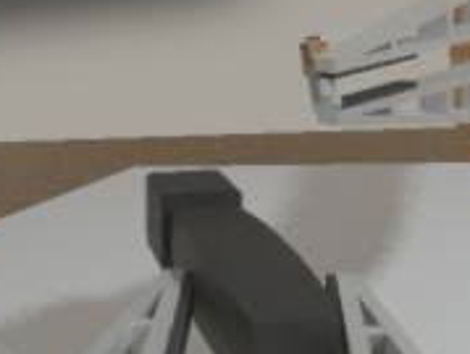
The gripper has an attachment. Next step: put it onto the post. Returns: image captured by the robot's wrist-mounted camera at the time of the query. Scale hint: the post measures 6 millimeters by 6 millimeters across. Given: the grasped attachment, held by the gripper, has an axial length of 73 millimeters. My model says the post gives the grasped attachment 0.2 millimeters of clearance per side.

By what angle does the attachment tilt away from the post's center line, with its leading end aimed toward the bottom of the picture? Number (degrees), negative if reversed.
+3

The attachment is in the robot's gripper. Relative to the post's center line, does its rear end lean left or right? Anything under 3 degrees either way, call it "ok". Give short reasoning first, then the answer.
Leading end at [183, 207]
50 mm back along its center line: [249, 294]
If it were straight, that would be at [152, 311]
The difference has a component of 95.7 px right
At about 6.59 px/mm, that's 95.7 / 6.59 = 14.5 mm
Its rear end leans asin(14.5 / 50) = 17° that way, so its leading end points left
So: Right

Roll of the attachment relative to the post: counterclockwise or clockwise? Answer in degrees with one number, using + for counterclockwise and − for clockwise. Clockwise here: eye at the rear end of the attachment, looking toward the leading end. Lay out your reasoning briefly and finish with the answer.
Across its leading end, its midline runs from [145, 209] to [220, 205]
Matched to the post, that would run from [145, 211] to [220, 203]
So it's rolled about 3° clockwise
So: -3

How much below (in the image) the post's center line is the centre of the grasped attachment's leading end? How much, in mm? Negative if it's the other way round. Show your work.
Leading end at [183, 207], post at [327, 108]
Gap along the axis ≈ 21.2 mm
Pushed straight on, it lands at [192, 177]
Its miss has a component of 72.2 px toward the bottom of the picture
Scale that way ≈ 4.4 px/mm
Offset = 72.2 / 4.4 = 16.4 mm
So: +16.4

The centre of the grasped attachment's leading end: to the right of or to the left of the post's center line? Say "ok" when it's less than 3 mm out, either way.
Left

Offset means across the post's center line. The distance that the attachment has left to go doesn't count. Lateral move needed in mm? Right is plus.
29.3 mm

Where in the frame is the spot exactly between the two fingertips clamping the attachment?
[260, 287]

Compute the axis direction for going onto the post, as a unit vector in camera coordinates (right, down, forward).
[0.10, -0.24, 0.97]

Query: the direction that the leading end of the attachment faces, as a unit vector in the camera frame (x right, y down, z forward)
[-0.19, -0.19, 0.96]
